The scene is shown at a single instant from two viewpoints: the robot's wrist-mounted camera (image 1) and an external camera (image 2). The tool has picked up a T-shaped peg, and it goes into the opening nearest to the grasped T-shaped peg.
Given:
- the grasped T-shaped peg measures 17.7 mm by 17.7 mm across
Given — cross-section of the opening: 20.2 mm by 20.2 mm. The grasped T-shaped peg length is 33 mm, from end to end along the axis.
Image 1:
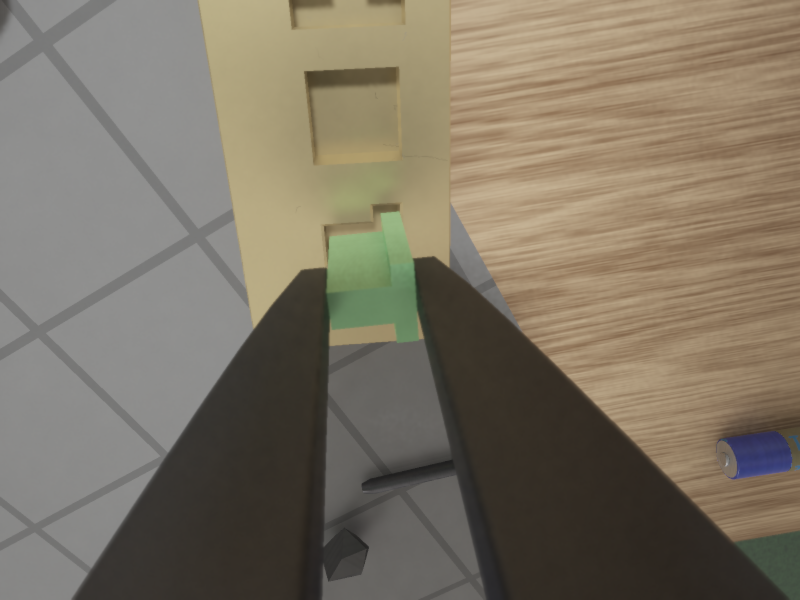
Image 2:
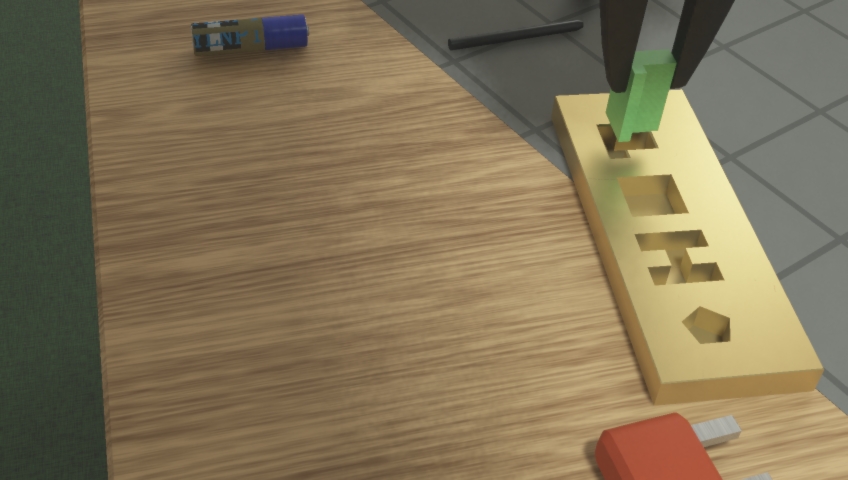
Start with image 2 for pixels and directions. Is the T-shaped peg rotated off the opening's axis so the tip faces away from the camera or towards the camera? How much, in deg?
away, 2 deg

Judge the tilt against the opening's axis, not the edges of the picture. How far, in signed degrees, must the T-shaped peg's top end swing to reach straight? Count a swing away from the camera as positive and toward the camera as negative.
+2°

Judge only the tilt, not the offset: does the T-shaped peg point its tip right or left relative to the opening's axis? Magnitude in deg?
left, 1 deg

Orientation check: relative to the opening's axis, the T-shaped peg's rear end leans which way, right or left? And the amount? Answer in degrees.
right, 1 deg

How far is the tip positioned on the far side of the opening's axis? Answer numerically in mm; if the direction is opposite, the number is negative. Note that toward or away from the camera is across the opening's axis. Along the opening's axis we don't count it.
-2.5

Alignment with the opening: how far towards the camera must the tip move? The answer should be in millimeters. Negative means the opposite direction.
-2.5

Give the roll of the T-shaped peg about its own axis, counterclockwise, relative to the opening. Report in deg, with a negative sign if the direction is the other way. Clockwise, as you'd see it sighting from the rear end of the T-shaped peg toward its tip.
2

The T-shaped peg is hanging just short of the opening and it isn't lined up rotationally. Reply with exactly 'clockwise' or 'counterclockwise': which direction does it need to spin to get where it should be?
clockwise

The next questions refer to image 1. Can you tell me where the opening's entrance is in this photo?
(363, 243)

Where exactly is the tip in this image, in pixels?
(366, 248)

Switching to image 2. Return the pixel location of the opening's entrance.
(628, 139)

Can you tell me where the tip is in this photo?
(633, 125)

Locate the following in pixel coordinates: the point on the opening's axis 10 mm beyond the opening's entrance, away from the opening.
(633, 120)

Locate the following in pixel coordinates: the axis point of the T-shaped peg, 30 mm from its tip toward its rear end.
(648, 64)

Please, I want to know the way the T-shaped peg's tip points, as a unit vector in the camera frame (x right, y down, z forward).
[-0.05, 0.69, 0.73]

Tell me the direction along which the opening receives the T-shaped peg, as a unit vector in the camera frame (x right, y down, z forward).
[-0.05, 0.71, 0.71]

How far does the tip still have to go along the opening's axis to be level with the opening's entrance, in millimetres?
9.5 mm

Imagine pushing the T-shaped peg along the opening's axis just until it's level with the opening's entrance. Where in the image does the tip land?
(628, 143)

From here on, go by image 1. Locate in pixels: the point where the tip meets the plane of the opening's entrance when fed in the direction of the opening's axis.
(365, 235)

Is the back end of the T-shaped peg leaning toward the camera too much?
Yes

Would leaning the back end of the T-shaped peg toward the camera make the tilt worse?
Yes
